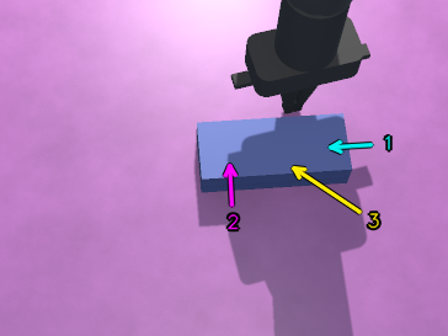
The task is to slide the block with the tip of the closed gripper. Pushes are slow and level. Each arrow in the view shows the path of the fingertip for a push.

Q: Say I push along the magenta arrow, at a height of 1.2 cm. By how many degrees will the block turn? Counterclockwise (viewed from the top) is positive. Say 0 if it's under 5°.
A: -18
